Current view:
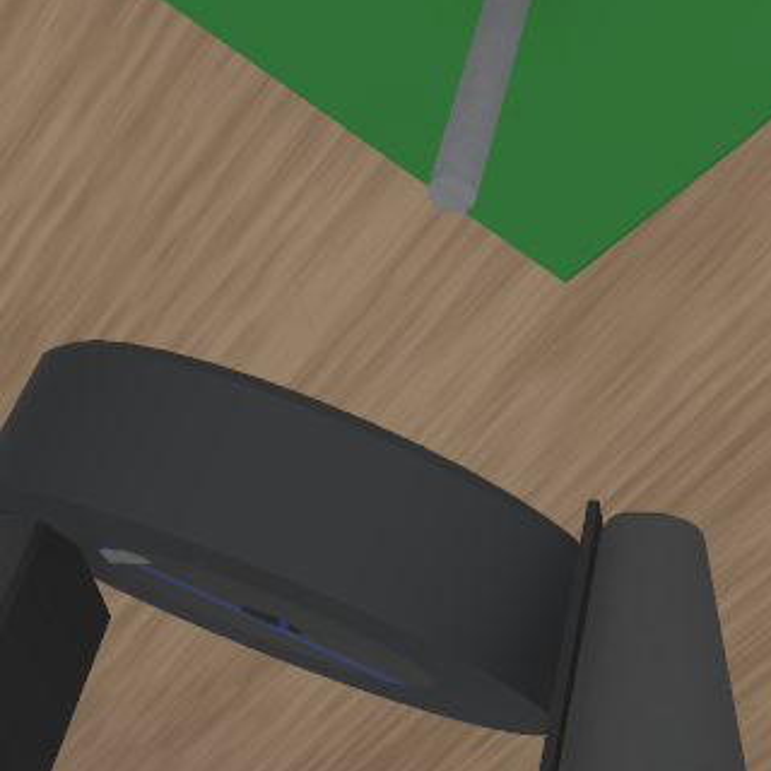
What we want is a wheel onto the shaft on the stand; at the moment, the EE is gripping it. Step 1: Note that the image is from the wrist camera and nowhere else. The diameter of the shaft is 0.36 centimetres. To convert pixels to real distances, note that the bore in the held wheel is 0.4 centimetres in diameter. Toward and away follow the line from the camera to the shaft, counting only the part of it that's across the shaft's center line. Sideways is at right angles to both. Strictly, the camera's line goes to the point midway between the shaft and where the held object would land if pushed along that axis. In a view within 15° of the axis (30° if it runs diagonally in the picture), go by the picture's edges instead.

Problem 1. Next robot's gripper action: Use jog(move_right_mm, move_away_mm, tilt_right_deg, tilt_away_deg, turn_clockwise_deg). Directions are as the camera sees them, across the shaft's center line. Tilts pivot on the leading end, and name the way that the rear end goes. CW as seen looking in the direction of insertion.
jog(1.8, 6.1, 9, -29, 0)
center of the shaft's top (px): (451, 194)
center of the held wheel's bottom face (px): (339, 477)
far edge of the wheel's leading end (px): (347, 536)
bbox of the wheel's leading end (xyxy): [48, 333, 616, 598]
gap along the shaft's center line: 34.8 mm
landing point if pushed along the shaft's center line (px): (445, 126)
